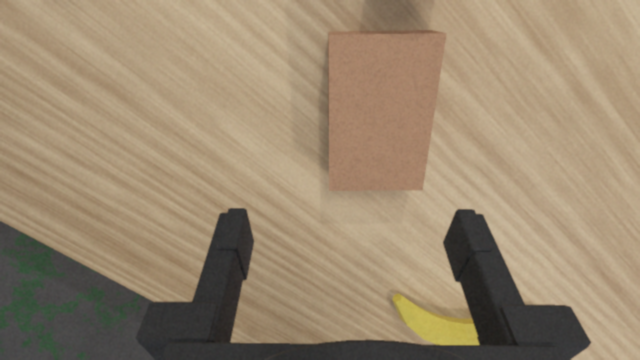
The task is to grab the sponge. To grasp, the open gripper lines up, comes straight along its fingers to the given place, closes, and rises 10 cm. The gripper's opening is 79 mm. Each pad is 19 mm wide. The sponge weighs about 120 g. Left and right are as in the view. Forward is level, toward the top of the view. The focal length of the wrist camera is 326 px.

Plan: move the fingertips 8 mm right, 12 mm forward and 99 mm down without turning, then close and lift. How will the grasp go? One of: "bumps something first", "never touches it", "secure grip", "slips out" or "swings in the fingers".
bumps something first
